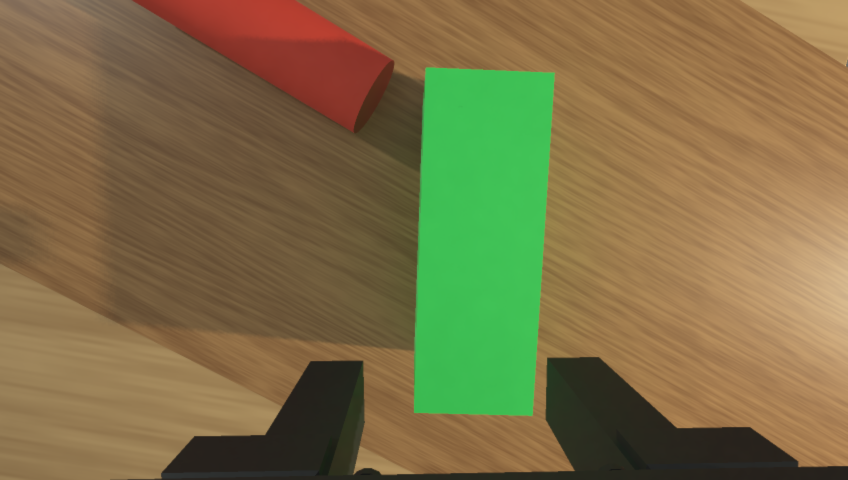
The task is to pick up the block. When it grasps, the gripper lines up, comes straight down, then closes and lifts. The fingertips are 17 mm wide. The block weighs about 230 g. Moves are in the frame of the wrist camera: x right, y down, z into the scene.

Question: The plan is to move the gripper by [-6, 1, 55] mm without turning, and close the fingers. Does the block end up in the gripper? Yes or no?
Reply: No

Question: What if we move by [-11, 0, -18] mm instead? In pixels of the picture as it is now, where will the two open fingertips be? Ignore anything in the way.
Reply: [304, 415] and [516, 412]

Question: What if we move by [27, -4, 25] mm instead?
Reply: [457, 349] and [605, 347]

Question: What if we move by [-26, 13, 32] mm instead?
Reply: [301, 394] and [443, 392]

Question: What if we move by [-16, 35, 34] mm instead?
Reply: [332, 457] and [472, 454]
